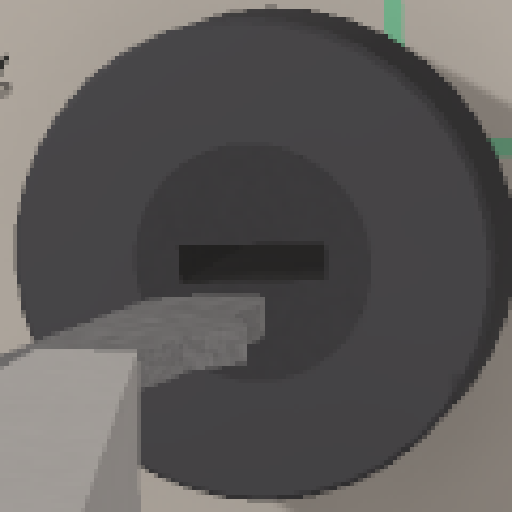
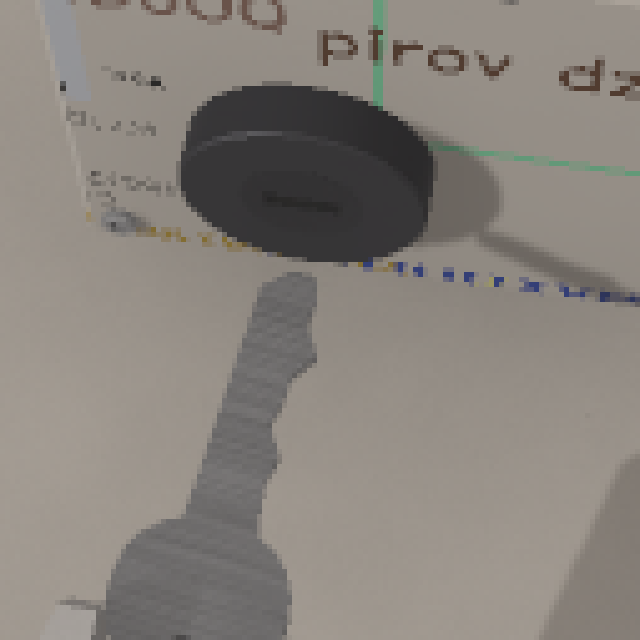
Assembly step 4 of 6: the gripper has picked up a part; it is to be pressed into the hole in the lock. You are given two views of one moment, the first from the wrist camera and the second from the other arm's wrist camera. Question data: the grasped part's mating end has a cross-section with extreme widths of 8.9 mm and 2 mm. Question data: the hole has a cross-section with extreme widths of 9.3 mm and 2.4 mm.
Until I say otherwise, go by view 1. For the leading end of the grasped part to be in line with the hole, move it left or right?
left
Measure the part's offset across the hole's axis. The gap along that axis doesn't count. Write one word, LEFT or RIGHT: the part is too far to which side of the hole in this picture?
RIGHT
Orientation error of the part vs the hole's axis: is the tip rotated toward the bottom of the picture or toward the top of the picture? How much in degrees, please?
down, 2 deg
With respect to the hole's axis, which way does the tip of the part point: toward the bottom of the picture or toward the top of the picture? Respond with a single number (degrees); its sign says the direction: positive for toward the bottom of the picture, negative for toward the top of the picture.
2
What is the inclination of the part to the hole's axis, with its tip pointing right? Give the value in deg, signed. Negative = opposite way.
6
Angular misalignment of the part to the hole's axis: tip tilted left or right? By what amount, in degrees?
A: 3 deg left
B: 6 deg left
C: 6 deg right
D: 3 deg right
C
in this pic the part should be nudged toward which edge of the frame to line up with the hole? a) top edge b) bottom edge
a
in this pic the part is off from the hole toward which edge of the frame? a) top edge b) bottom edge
b
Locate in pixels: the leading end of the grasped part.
(243, 311)
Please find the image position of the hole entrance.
(252, 262)
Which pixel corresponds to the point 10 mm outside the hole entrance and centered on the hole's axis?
(204, 293)
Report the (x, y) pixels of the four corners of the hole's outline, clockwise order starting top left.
(178, 246), (325, 242), (327, 279), (180, 283)
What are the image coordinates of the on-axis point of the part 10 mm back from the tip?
(172, 341)
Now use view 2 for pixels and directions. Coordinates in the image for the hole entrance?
(301, 203)
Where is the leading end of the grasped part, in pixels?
(304, 277)
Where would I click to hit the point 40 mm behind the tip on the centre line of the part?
(204, 586)
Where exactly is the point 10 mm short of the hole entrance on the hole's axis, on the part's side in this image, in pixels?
(286, 276)
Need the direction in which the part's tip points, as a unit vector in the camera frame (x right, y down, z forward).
[0.24, -0.78, 0.58]
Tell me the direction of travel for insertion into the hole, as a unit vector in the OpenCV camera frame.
[0.15, -0.82, 0.56]
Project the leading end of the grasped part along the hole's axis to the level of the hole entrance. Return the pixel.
(318, 210)
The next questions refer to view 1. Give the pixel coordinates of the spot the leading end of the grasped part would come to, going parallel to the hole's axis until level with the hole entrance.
(285, 283)
